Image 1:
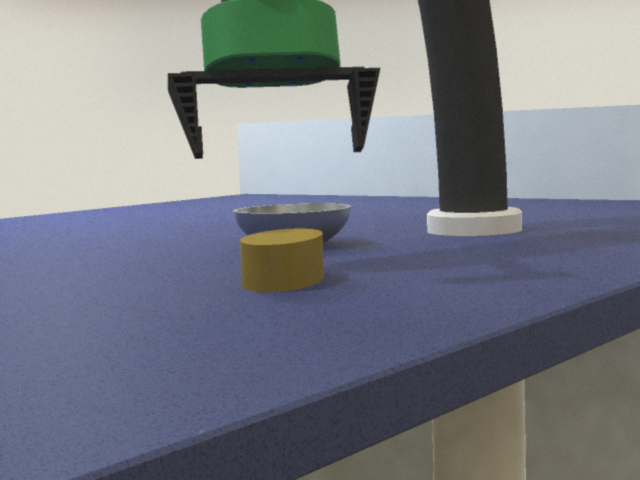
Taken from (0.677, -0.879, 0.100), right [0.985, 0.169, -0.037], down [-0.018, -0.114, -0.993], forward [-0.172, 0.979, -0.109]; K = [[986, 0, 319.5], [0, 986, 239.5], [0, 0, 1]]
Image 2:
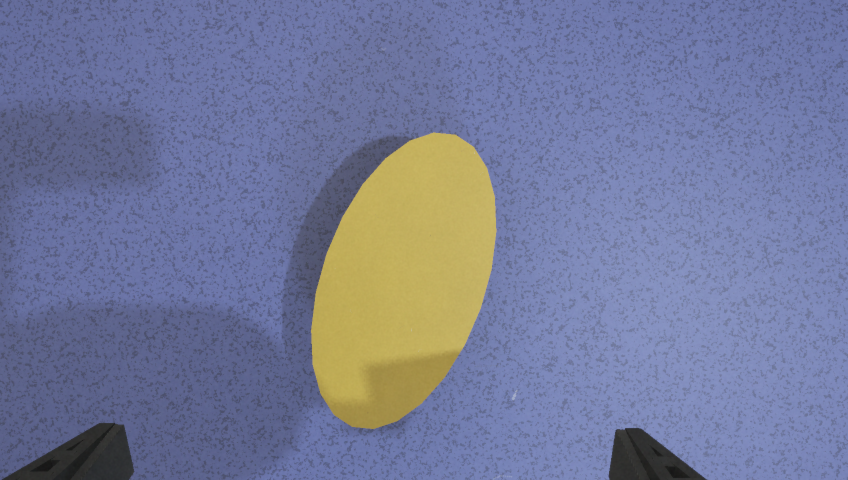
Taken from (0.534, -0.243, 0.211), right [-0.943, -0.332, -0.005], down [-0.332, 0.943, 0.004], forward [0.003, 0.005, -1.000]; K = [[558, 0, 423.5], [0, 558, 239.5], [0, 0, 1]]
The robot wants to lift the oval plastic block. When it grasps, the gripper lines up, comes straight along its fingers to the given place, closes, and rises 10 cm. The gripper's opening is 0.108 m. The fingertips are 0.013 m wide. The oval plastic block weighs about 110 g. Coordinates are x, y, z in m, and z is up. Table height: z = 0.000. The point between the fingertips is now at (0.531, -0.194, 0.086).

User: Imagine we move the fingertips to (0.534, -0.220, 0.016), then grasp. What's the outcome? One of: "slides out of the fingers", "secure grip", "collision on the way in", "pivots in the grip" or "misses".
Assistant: secure grip
